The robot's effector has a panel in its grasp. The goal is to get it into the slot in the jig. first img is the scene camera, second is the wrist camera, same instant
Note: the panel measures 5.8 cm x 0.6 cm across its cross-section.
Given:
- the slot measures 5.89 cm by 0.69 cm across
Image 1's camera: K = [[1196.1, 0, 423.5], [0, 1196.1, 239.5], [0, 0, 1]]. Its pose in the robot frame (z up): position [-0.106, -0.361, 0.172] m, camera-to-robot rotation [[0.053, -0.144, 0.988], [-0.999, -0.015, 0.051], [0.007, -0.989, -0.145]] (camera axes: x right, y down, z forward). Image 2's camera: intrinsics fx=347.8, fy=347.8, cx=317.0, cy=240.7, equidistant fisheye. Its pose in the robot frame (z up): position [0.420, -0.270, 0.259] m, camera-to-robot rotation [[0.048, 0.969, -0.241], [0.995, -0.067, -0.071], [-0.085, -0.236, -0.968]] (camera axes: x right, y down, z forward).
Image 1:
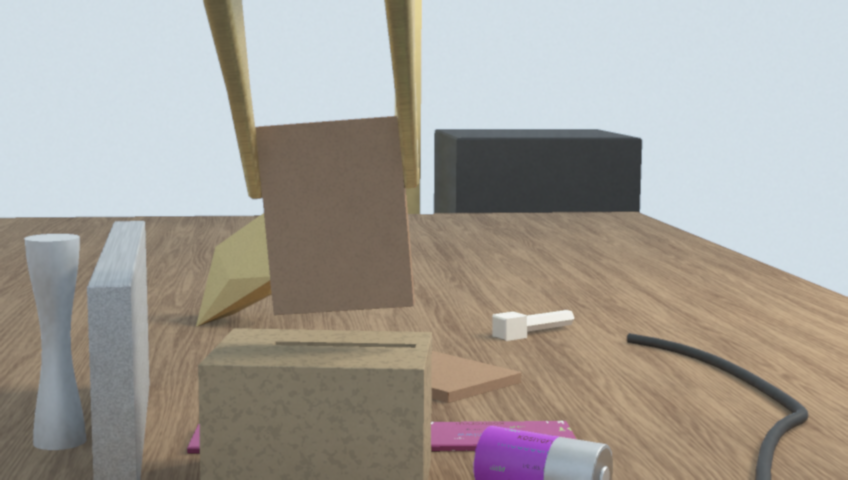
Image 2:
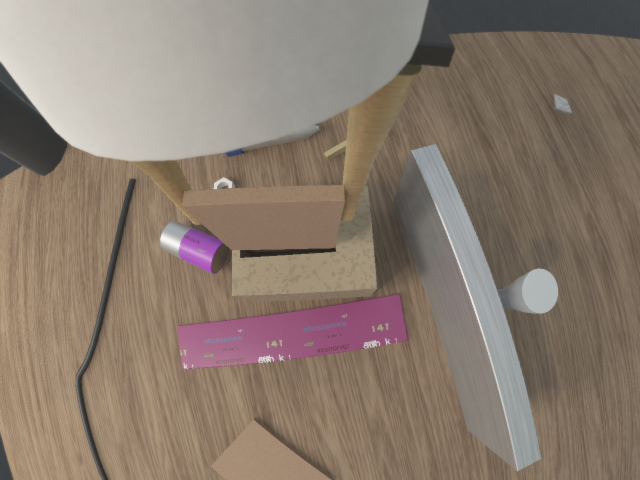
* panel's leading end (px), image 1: (344, 309)
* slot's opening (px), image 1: (344, 344)
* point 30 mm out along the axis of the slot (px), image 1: (344, 272)
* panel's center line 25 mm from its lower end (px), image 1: (339, 249)
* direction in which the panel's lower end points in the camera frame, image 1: [0.08, 0.99, 0.13]
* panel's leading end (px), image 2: (282, 244)
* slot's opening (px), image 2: (286, 249)
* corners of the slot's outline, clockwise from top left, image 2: (239, 247), (335, 240), (335, 251), (239, 258)
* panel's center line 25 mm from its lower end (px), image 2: (277, 232)
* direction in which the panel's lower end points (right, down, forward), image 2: [0.00, 0.23, 0.97]
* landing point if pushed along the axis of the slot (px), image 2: (286, 249)
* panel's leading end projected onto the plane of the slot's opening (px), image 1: (344, 344)

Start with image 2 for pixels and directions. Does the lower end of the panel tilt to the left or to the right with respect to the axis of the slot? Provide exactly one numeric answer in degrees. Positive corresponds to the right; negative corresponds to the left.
-5

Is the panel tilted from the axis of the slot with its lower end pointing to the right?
no

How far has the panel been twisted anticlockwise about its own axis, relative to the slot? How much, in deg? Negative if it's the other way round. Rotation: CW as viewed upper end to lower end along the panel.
-1

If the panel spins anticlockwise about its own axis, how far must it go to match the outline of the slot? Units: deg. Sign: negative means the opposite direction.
+1

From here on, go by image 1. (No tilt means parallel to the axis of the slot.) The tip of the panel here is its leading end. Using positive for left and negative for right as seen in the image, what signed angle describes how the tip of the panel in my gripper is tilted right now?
-5°

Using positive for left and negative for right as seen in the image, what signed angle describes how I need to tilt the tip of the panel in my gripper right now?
5°
